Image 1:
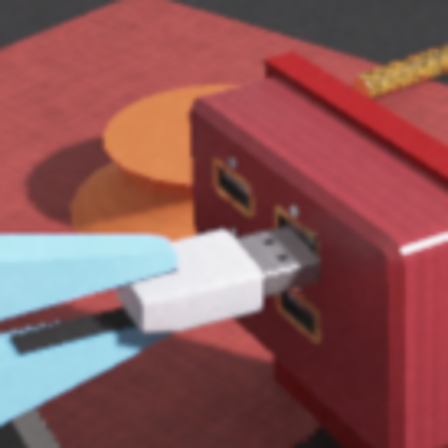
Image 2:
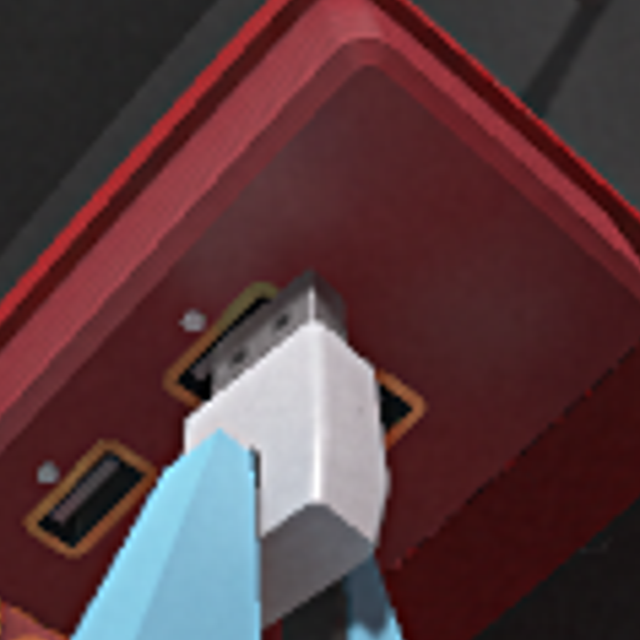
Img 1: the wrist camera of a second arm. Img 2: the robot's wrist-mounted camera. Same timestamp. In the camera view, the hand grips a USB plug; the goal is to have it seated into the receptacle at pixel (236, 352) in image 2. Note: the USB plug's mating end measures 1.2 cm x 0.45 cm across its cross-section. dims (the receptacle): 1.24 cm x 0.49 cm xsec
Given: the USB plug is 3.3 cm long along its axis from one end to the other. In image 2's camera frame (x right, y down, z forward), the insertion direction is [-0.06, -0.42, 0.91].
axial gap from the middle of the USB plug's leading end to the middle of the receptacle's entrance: 1.6 mm
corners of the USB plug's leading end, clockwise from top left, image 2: (214, 344), (309, 265), (344, 297), (248, 374)
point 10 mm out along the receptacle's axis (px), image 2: (241, 410)
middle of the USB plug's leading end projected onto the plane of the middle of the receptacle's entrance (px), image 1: (312, 250)
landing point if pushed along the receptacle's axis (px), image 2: (277, 312)
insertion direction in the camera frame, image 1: [0.88, -0.19, 0.43]
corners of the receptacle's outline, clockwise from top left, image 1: (277, 211), (314, 239), (314, 264), (278, 235)
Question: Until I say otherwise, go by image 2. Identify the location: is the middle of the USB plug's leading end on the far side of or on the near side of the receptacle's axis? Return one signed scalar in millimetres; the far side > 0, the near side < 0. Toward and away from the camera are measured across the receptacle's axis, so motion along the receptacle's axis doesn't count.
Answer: -3.7
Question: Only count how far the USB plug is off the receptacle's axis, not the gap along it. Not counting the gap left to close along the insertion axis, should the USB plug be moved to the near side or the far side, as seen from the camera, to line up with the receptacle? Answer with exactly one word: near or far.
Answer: far
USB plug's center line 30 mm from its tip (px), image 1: (146, 293)
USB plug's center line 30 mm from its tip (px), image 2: (280, 541)
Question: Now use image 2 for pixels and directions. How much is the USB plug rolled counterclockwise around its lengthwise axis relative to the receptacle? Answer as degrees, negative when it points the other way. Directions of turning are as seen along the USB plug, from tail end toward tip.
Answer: -4
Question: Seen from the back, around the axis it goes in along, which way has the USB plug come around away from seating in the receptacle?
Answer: Clockwise
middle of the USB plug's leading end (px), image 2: (278, 321)
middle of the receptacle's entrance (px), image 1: (296, 237)
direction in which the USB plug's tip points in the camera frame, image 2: [0.00, -0.46, 0.89]
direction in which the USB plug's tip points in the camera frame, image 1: [0.91, -0.16, 0.37]
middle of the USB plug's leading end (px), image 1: (304, 253)
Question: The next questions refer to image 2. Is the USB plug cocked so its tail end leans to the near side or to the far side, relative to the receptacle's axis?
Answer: far side
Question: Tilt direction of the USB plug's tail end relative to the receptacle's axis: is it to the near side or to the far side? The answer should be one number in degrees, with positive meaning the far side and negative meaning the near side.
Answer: 2
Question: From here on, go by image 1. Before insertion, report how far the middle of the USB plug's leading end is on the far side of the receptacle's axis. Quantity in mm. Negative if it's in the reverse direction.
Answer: -4.5
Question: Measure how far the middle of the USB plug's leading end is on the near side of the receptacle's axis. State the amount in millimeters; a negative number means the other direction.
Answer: 4.5
